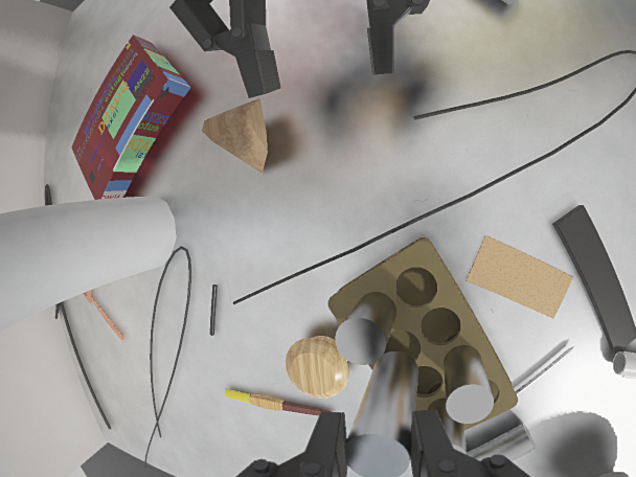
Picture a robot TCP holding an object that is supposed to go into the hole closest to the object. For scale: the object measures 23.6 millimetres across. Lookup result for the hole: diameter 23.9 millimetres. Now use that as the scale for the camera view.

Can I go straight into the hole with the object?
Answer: Yes. It's lined up and straight, so push it straight in.
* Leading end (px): [396, 371]
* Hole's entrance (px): [401, 348]
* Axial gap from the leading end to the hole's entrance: 28.7 mm
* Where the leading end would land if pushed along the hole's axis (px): [401, 348]
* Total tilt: 0°
